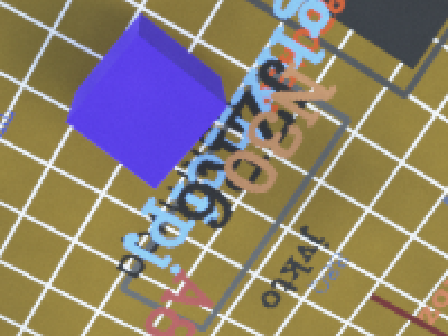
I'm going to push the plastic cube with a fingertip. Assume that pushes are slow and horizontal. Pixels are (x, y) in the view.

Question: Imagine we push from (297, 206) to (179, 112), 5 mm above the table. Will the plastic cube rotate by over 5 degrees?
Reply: No.
